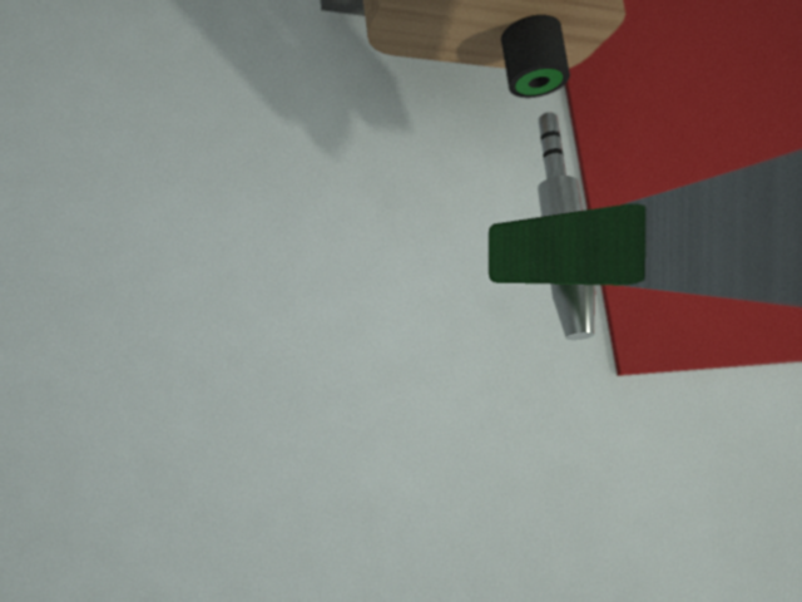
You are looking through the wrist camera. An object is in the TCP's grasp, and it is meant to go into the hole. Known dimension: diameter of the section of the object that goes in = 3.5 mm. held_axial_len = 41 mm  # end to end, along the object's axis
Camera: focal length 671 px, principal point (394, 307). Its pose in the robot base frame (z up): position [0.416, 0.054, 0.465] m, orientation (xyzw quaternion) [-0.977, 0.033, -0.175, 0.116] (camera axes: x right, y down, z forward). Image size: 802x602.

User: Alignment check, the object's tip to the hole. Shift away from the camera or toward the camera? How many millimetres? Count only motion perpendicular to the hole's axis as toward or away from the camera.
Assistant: 2.8 mm toward

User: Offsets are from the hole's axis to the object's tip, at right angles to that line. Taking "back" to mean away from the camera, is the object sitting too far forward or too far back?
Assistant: too far back

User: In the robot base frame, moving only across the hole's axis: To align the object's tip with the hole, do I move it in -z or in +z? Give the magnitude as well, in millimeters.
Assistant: 1.9 mm +z

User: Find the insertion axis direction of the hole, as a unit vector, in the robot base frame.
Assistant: [0.00, 1.00, 0.00]

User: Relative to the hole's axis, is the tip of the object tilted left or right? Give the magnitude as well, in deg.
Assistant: 1° right

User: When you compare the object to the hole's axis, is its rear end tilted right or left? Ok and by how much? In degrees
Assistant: 1° left

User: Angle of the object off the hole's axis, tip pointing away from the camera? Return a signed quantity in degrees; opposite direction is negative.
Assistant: 6

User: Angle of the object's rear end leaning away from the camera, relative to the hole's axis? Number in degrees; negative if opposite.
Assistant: -6

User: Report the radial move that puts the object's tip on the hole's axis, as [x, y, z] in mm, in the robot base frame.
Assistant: [-2.0, 0.0, 1.9]
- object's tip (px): (547, 115)
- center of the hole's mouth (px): (539, 82)
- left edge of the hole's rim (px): (528, 84)
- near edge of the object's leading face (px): (546, 112)
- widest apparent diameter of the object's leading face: 14 px
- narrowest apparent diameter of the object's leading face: 7 px
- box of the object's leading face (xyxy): [540, 112, 554, 119]
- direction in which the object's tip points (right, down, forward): [-0.06, -0.95, 0.31]
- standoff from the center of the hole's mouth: 5.4 mm
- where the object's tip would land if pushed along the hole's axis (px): (542, 88)
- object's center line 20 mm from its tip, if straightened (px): (565, 220)
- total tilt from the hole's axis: 6°
